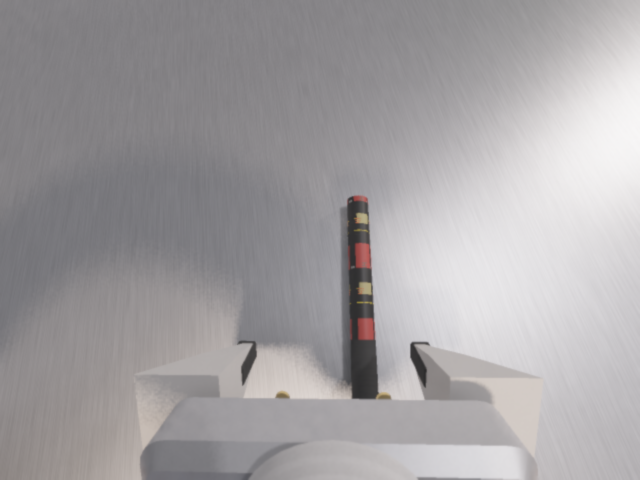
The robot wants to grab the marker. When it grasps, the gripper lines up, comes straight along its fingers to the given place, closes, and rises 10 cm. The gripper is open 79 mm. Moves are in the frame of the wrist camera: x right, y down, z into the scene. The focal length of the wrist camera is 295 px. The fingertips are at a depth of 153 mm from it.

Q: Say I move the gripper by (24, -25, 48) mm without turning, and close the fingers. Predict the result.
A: It's held firmly, and lifts cleanly.

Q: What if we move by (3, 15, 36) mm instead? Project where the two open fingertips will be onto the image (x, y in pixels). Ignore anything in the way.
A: (273, 352) and (397, 353)

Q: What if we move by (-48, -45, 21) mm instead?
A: (183, 260) and (316, 260)
